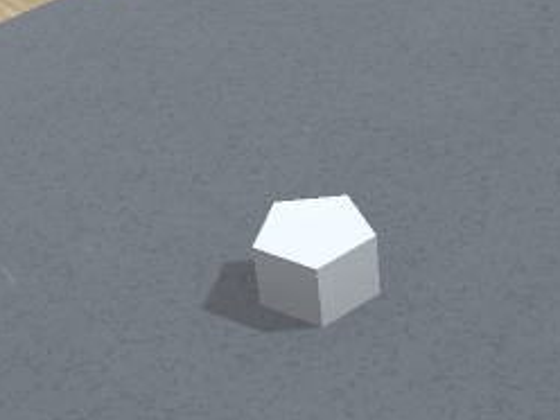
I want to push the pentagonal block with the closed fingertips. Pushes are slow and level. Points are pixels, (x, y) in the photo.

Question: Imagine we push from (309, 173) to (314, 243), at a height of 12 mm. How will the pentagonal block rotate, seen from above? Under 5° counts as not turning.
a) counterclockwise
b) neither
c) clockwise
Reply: b
